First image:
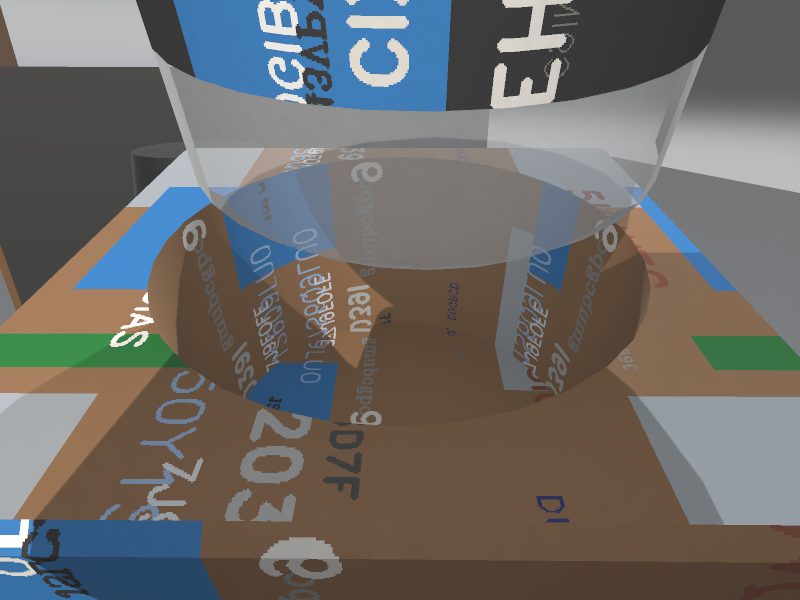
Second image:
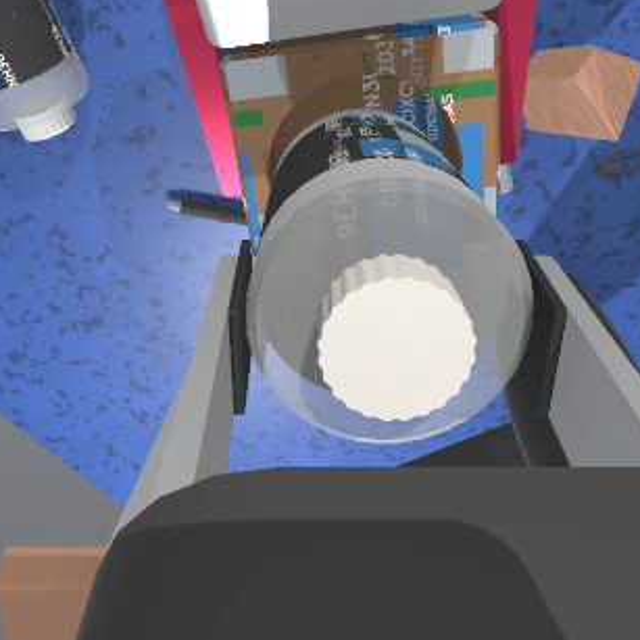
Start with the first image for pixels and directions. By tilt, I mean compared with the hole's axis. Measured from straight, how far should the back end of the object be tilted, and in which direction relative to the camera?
7.3°, away from the camera
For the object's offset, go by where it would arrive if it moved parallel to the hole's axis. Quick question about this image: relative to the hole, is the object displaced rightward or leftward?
It's displaced rightward.
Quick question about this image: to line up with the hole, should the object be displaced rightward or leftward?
It should be displaced leftward.
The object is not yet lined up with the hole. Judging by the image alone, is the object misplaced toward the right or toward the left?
Toward the right
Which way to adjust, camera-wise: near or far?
Near.
